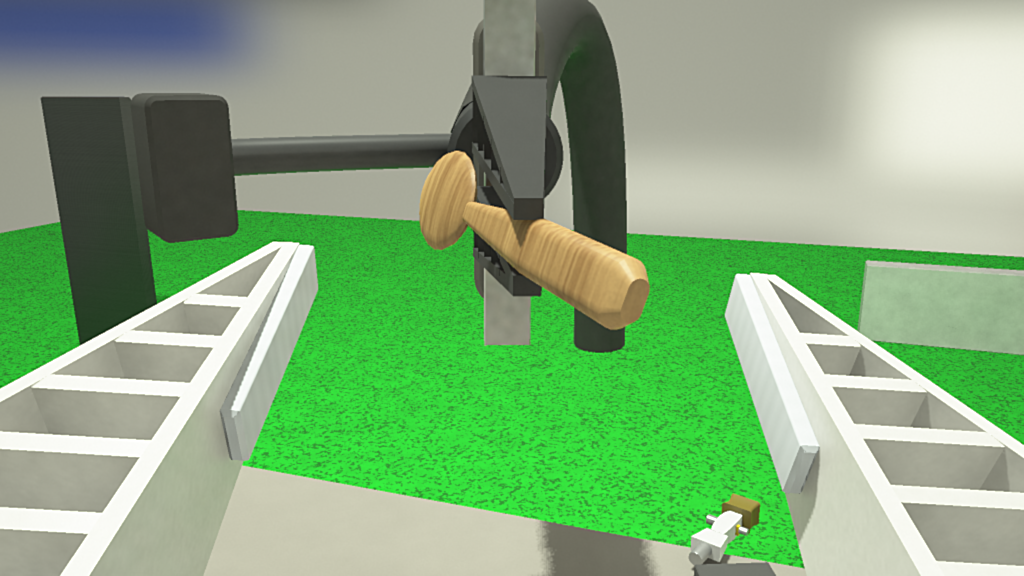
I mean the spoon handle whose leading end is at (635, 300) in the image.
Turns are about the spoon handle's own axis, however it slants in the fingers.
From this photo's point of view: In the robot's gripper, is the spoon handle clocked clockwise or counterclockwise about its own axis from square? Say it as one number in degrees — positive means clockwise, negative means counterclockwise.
19
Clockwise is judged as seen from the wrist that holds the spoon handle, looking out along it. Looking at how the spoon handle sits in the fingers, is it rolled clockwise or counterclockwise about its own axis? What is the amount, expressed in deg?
19 degrees counterclockwise
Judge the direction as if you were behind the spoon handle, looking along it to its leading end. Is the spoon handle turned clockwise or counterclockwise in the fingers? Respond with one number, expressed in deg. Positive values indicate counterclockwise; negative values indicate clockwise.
19
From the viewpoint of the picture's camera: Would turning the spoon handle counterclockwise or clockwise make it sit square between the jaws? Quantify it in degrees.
19 degrees counterclockwise
